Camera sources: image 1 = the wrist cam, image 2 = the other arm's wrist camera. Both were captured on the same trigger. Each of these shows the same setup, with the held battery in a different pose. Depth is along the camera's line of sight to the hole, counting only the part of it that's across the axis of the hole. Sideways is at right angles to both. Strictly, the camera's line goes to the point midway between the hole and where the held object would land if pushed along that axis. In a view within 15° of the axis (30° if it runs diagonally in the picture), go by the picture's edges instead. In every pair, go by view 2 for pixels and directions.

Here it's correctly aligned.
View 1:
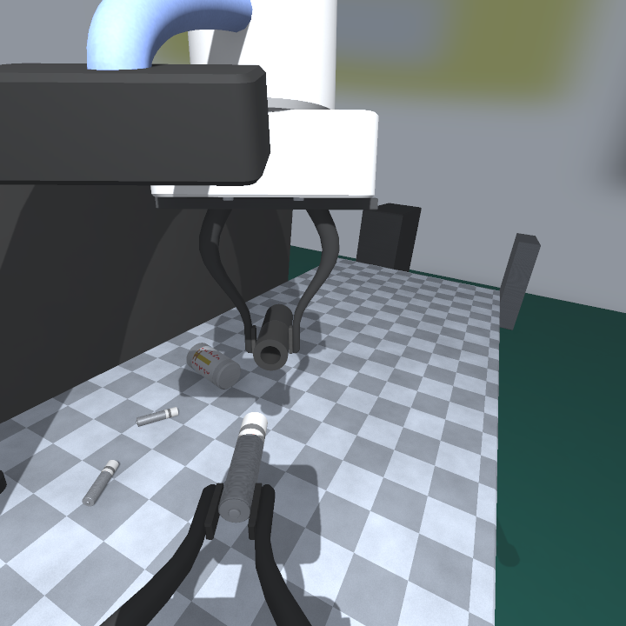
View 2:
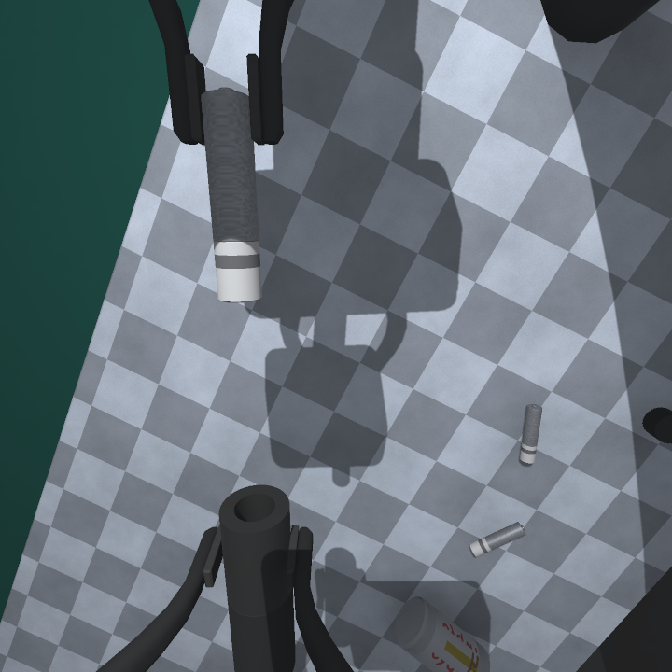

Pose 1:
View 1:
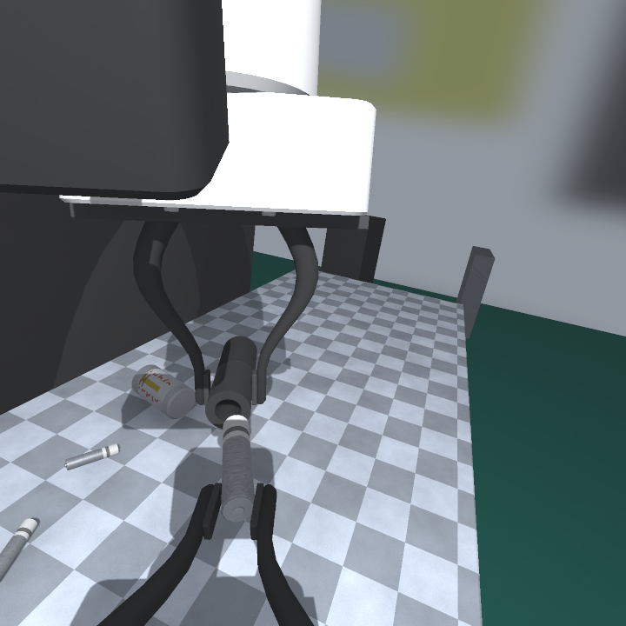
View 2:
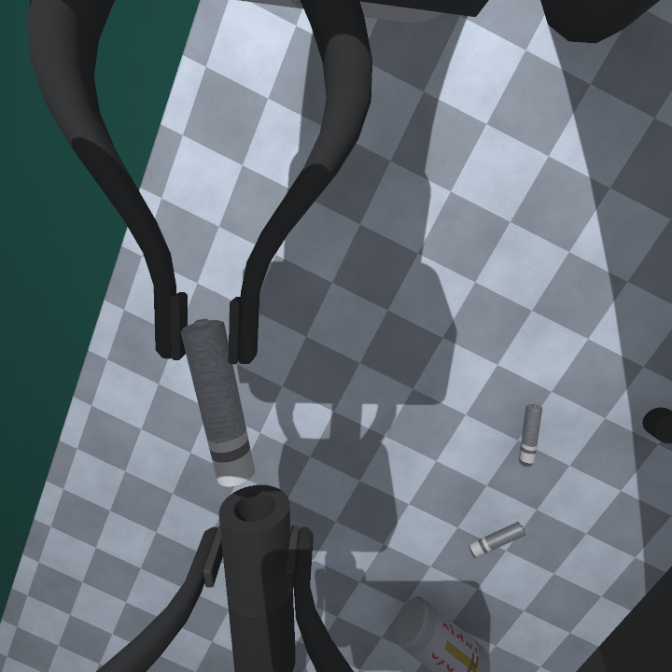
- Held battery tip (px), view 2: [236, 475]

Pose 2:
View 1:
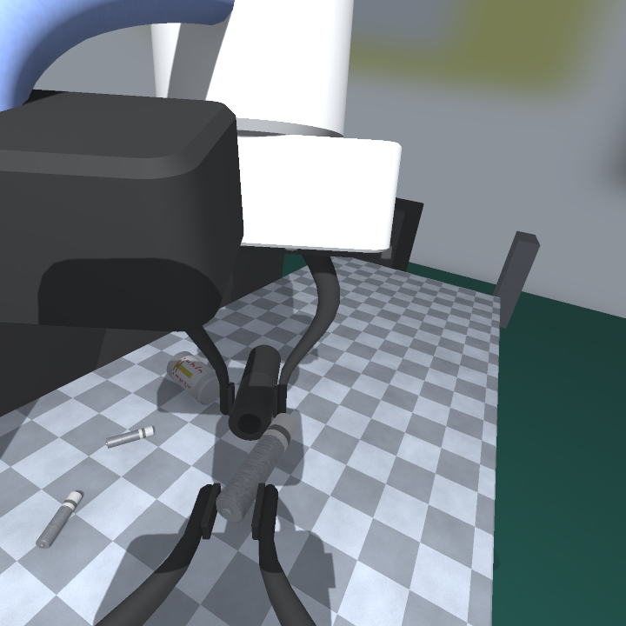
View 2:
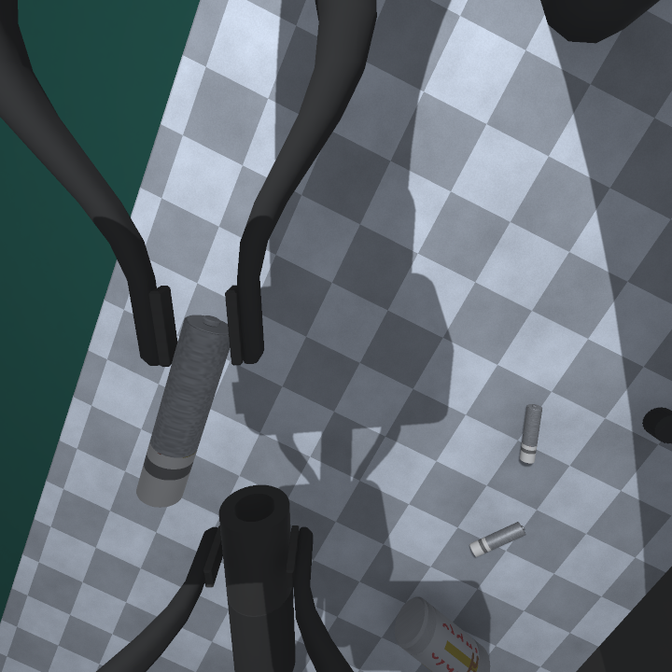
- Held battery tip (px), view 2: [160, 492]

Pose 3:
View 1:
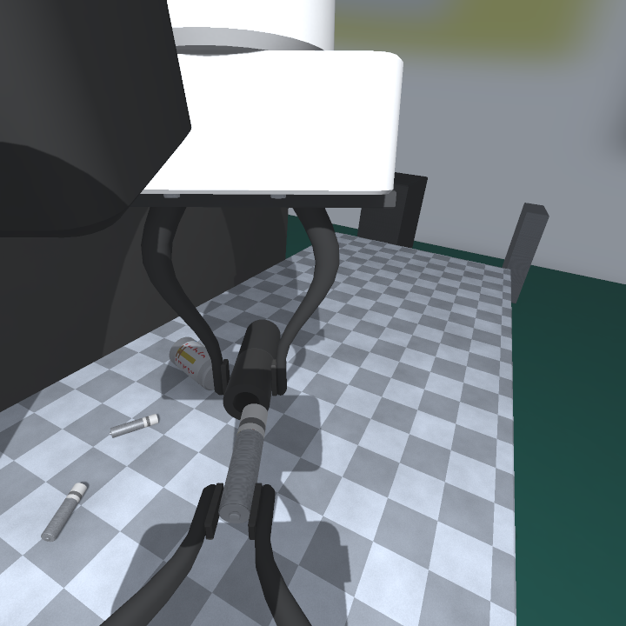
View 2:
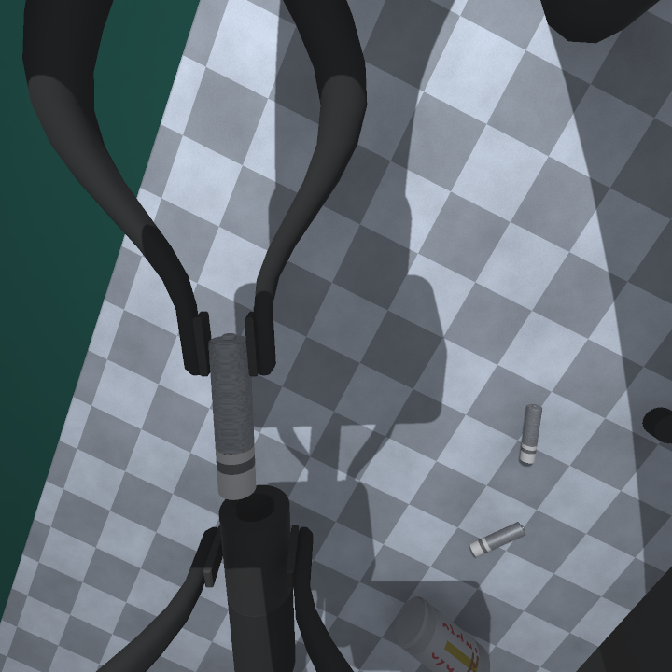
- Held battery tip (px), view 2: [237, 489]
